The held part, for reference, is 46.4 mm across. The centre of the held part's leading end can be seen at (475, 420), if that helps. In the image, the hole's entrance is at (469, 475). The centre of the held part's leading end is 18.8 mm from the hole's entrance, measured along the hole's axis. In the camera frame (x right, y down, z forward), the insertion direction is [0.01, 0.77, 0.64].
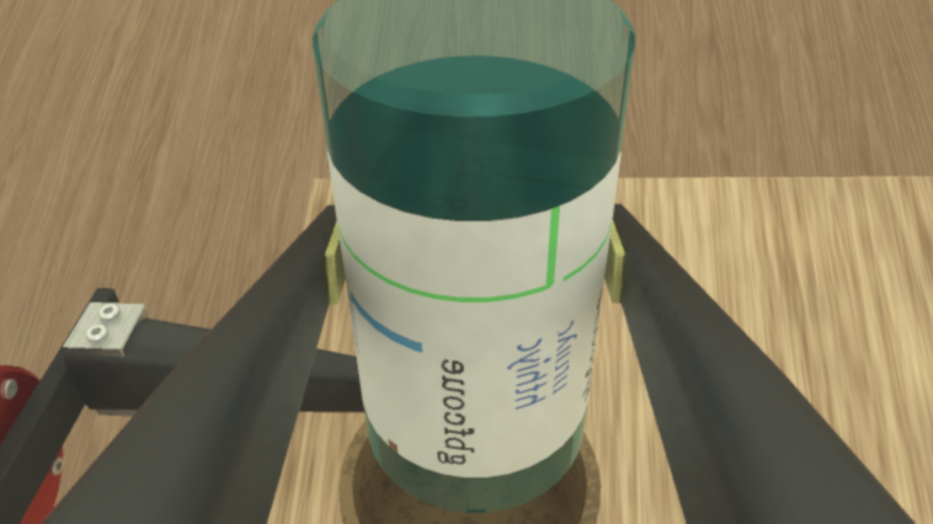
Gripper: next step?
It's lined up and straight, so push it straight in.
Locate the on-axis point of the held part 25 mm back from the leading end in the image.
(475, 342)
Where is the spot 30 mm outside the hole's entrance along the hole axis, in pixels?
(468, 392)
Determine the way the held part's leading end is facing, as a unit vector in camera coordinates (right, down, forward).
[0.01, 0.77, 0.64]
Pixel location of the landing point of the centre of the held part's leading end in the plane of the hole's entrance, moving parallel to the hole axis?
(476, 469)
